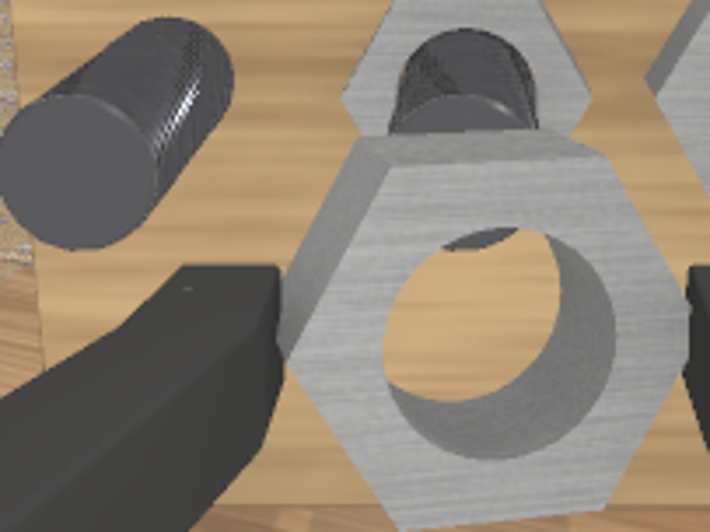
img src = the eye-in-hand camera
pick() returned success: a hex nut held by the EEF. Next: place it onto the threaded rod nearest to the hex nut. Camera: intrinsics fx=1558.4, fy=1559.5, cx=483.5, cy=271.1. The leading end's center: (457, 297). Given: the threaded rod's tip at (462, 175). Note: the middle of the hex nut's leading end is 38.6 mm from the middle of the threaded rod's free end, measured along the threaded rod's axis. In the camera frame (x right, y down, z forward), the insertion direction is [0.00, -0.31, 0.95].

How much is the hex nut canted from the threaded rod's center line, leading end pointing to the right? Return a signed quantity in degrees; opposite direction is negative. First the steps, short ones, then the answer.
Leading end at (457, 297)
10 mm back along its center line: (482, 324)
If it were straight, that would be at (455, 333)
The difference has a component of 26.9 px to the right
At about 11.12 px/mm, that's 26.9 / 11.12 = 2.4 mm
Its rear end leans asin(2.4 / 10) = 14° that way, so its leading end points to the left
So: -14
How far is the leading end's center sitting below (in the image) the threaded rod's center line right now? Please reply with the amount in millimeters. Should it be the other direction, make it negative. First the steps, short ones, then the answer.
Leading end at (457, 297), threaded rod at (462, 175)
Gap along the axis ≈ 38.6 mm
Pushed straight on, it lands at (462, 193)
Its miss has a component of 18.6 px toward the bottom of the picture
Scale that way ≈ 8.12 px/mm
Offset = 18.6 / 8.12 = 2.3 mm
So: 2.3
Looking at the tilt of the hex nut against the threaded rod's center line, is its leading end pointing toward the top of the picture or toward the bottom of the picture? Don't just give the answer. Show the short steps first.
Leading end at (457, 297)
10 mm back along its center line: (482, 324)
If it were straight, that would be at (455, 333)
The difference has a component of 7.6 px toward the top of the picture
At about 10.47 px/mm, that's 7.6 / 10.47 = 0.7 mm
Its rear end leans asin(0.7 / 10) = 4° that way, so its leading end points toward the bottom of the picture
So: Down
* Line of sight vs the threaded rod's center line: 14°
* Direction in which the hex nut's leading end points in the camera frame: [-0.24, -0.23, 0.94]
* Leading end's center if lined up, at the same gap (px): (457, 275)
